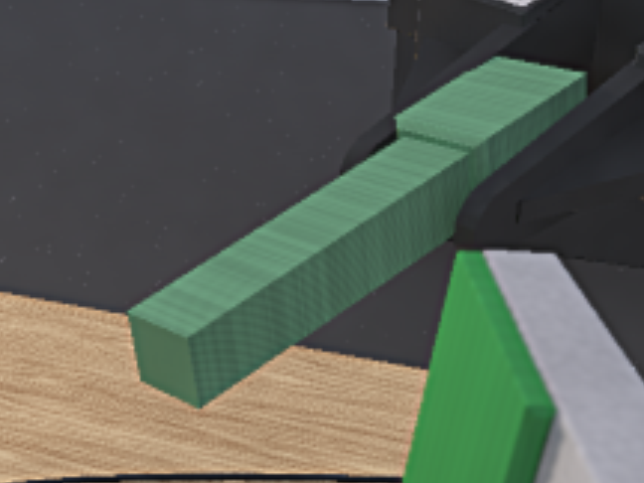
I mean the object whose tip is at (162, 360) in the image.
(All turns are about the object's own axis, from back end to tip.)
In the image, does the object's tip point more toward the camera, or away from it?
Toward

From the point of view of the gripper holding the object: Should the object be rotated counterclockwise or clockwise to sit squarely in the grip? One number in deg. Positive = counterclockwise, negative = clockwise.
+9
